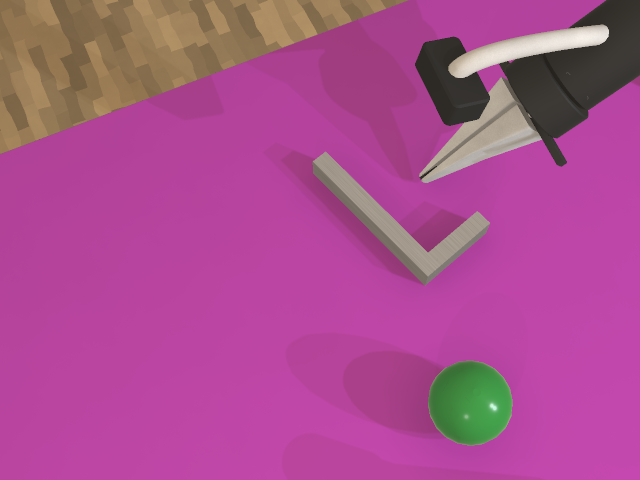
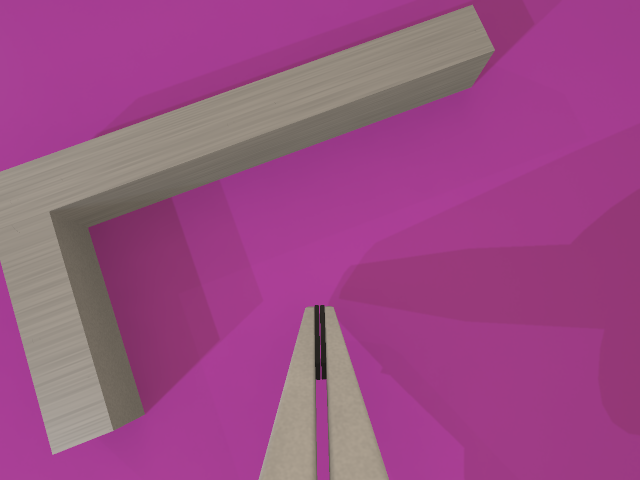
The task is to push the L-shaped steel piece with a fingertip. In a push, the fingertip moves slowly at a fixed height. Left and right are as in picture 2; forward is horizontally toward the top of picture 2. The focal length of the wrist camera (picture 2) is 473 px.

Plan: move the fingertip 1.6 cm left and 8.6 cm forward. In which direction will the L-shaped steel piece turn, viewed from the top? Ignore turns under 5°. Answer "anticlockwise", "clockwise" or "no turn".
anticlockwise

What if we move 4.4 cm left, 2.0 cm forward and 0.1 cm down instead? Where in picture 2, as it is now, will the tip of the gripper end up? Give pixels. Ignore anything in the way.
[154, 238]
